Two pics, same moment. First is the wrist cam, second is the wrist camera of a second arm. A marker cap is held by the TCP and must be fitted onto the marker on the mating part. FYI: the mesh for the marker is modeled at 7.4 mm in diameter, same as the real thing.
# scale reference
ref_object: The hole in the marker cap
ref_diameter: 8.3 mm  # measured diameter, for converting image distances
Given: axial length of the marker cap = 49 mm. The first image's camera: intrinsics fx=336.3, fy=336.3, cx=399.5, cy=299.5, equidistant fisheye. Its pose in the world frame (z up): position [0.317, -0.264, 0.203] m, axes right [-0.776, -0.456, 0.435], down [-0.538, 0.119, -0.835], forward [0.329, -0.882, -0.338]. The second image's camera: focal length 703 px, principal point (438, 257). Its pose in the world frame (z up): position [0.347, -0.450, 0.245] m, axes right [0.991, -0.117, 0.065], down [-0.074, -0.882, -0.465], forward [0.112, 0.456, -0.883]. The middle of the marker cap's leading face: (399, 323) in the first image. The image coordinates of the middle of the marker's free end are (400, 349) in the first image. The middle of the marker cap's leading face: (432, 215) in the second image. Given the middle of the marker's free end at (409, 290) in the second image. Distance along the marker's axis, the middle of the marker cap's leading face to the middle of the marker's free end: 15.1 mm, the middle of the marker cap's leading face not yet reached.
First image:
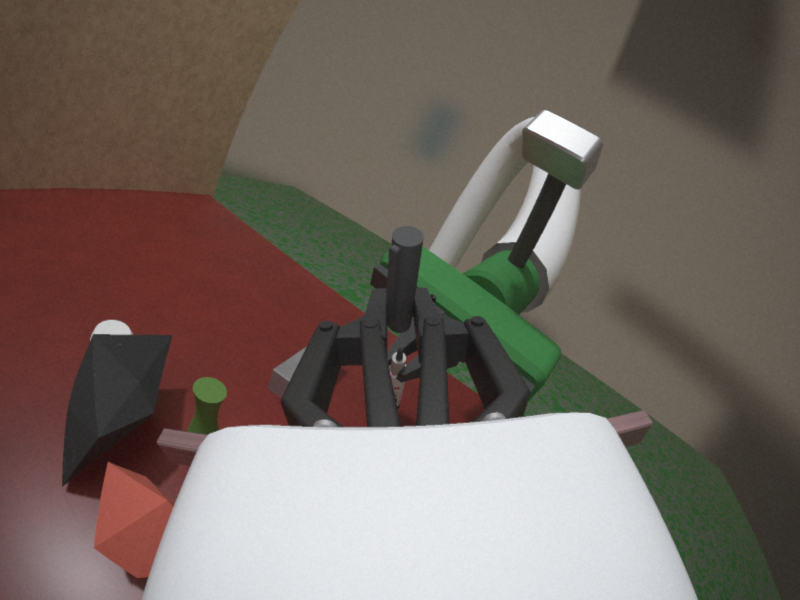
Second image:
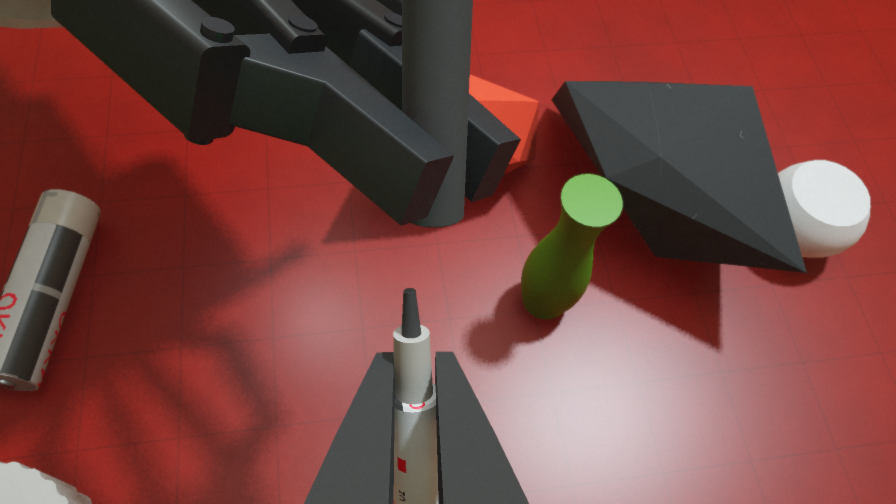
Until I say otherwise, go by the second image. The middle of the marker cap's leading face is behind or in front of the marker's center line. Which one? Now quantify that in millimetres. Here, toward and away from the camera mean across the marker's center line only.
2.0 mm in front
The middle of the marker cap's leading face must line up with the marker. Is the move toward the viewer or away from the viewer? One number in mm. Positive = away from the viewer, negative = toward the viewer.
2.0
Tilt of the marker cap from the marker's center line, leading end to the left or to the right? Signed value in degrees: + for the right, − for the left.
-2
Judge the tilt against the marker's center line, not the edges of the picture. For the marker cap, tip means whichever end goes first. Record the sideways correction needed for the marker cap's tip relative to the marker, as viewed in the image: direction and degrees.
Right, 2°
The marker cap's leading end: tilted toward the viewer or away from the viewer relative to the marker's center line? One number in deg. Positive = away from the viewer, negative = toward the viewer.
1
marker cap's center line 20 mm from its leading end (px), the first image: (402, 293)
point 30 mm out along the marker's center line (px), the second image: (402, 125)
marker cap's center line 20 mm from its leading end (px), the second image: (435, 96)
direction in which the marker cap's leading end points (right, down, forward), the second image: [-0.02, 0.89, 0.45]
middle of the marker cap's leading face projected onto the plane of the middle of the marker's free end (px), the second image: (434, 295)
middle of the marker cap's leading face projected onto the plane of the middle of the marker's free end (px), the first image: (396, 340)
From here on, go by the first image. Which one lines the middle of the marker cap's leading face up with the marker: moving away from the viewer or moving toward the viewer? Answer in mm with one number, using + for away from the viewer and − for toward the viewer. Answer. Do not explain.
-4.3
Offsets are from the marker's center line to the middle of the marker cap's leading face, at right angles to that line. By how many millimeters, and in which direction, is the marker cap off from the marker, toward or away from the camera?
4.3 mm away from the camera
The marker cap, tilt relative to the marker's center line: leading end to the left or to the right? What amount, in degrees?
1 degree right
